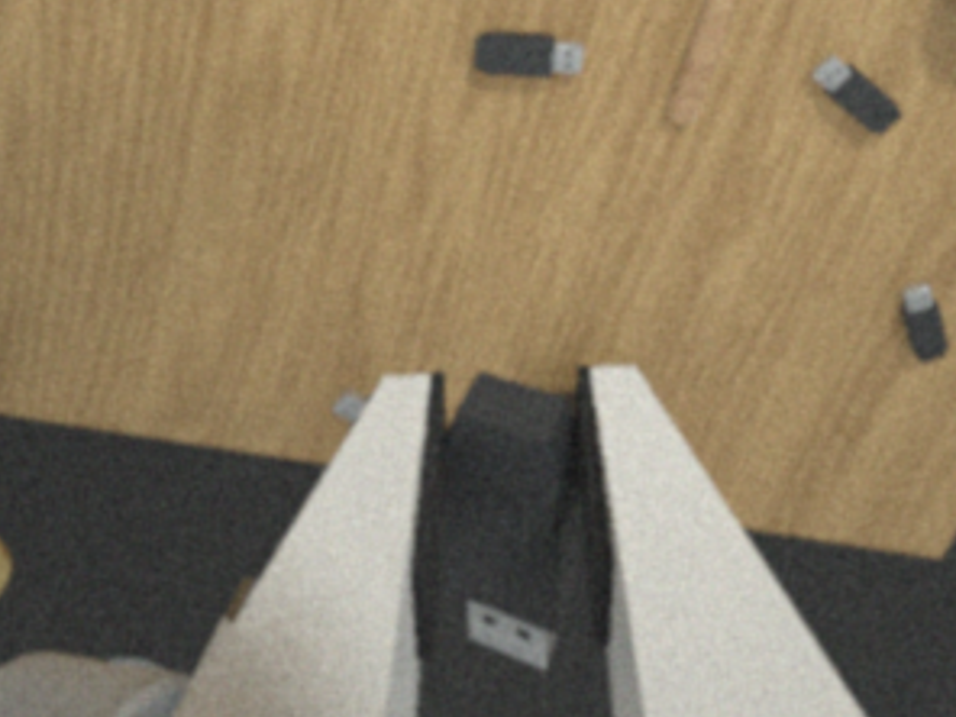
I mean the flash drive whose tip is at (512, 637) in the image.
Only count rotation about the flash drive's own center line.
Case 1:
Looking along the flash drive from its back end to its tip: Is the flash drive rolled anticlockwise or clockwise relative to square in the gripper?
clockwise
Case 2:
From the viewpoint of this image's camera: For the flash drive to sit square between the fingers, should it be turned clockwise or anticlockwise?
anticlockwise
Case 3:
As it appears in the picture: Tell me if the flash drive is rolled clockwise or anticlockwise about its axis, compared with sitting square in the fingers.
clockwise
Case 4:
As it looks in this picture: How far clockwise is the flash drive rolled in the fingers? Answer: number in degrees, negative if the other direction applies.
24
